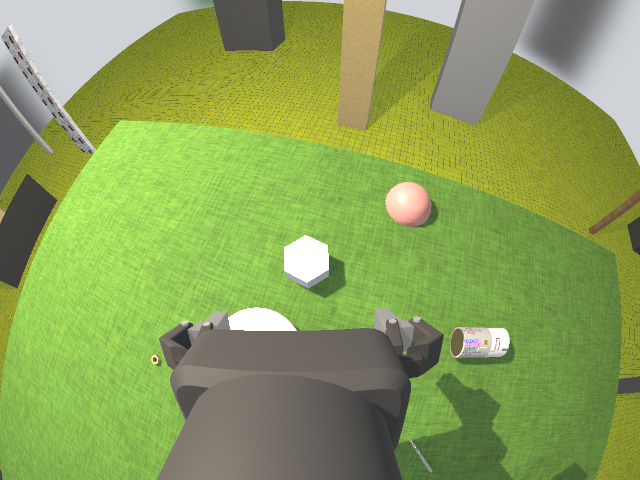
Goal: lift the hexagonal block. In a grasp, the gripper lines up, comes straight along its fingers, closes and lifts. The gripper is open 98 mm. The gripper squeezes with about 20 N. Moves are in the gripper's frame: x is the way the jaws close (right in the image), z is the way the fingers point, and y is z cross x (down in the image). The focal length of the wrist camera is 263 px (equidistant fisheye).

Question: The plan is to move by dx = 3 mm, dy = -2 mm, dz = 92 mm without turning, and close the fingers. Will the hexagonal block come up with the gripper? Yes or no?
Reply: No

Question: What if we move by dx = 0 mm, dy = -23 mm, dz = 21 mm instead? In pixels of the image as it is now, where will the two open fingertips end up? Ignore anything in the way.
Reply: [233, 282] and [369, 278]

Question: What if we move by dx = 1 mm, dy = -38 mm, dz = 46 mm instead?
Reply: [241, 253] and [365, 250]

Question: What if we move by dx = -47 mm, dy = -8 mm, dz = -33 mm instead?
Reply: [145, 329] and [300, 339]

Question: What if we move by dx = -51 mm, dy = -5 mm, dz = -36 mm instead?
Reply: [138, 336] and [291, 348]

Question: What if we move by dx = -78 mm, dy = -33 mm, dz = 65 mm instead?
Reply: [170, 255] and [268, 253]

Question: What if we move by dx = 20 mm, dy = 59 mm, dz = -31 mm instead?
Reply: [261, 417] and [406, 410]

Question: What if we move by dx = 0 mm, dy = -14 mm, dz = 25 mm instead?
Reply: [236, 290] and [368, 287]

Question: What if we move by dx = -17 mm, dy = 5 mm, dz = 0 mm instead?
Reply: [207, 327] and [348, 327]
